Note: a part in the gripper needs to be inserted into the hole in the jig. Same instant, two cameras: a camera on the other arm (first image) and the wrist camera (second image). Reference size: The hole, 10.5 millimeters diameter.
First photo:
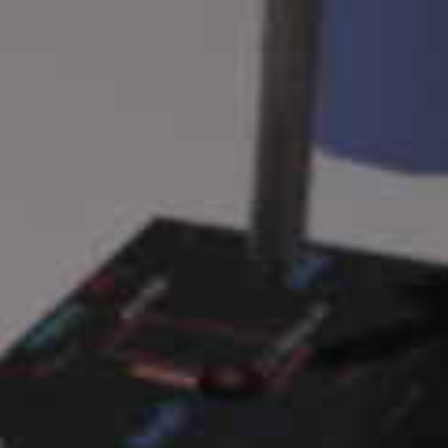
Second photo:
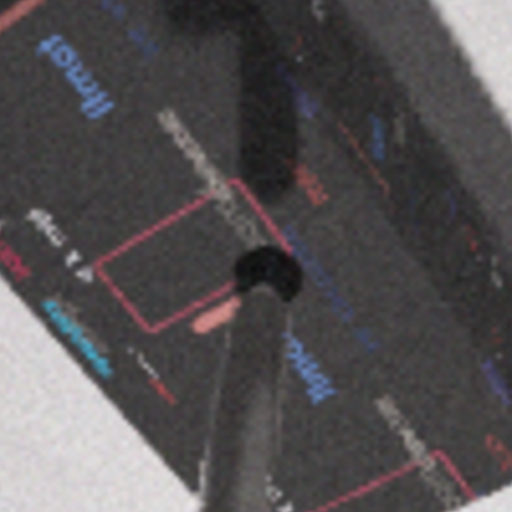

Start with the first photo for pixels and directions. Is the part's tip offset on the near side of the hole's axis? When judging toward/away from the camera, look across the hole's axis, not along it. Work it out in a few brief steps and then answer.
The first photo: tip at [273, 293], hole at [233, 384]
The second photo: tip at [264, 290], hole at [267, 277]
Let g be the gap along the axis, d the offset away from the first photo's camera, and s the offset to the right in the first photo
s ≈ 4.6 mm
In the first photo it looks 12.7 mm out along the axis: 0.89 g + 0.46 d = 12.7
In the second photo it looks -0.1 mm across the axis (right is positive): -0.87 d + 0.49 s = -0.1
Solving: g = 12.9 mm, d = 2.7 mm
Answer: no
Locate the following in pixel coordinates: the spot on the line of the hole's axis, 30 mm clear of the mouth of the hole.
[245, 183]
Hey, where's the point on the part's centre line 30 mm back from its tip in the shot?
[288, 84]
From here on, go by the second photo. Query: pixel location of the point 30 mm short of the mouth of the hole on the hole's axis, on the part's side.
[250, 393]
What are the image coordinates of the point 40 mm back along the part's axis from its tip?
[238, 470]
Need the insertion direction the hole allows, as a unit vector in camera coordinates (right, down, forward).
[0.02, -0.63, 0.78]
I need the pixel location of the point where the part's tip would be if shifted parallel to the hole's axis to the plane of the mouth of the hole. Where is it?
[271, 245]
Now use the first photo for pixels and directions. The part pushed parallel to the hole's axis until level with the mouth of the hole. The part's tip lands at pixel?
[267, 377]
